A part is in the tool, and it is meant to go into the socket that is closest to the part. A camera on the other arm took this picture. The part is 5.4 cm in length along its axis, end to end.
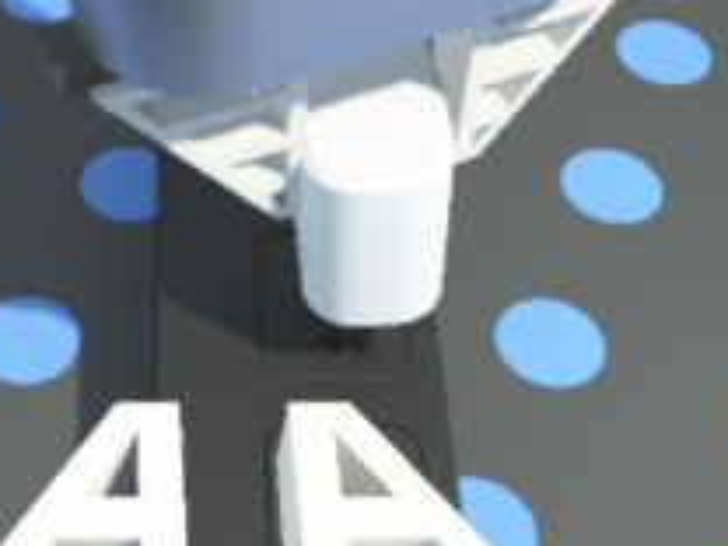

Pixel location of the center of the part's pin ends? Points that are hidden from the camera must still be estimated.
(362, 305)
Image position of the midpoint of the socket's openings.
(330, 302)
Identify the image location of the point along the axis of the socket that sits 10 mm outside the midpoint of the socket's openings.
(337, 270)
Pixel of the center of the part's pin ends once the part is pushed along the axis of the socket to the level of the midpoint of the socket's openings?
(362, 308)
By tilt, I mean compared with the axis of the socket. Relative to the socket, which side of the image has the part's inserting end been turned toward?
Right
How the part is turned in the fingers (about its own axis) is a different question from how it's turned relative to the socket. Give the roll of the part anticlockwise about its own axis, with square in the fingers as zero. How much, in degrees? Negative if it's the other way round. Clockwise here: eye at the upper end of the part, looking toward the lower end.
-19
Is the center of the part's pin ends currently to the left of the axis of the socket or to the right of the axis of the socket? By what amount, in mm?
Right, 6.1 mm
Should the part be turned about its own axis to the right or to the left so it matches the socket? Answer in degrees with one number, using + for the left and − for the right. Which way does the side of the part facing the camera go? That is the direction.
+1
